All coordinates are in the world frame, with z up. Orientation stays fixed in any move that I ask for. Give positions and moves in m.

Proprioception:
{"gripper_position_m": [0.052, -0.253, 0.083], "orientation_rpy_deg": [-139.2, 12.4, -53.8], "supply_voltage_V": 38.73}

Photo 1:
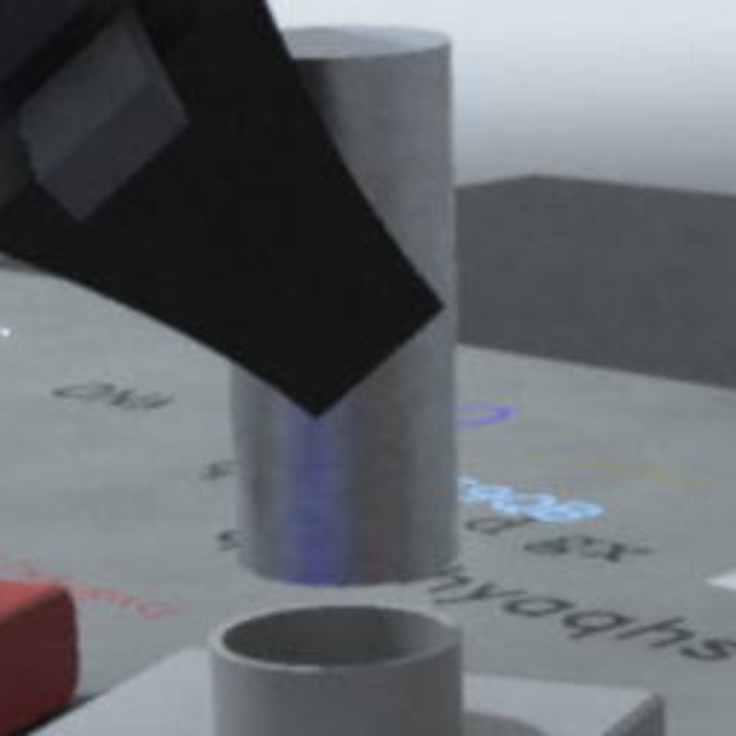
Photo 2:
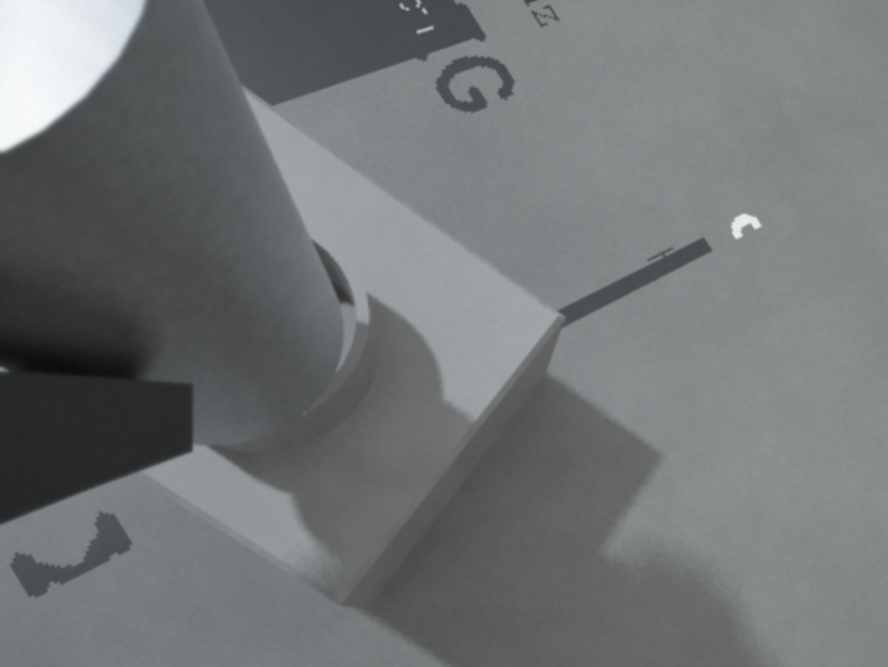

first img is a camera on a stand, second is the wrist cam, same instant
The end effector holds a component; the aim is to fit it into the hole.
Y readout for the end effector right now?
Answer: -0.253
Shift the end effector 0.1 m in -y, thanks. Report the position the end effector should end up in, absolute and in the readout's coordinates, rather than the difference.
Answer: [0.052, -0.353, 0.083]
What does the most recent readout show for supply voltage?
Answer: 38.73 V
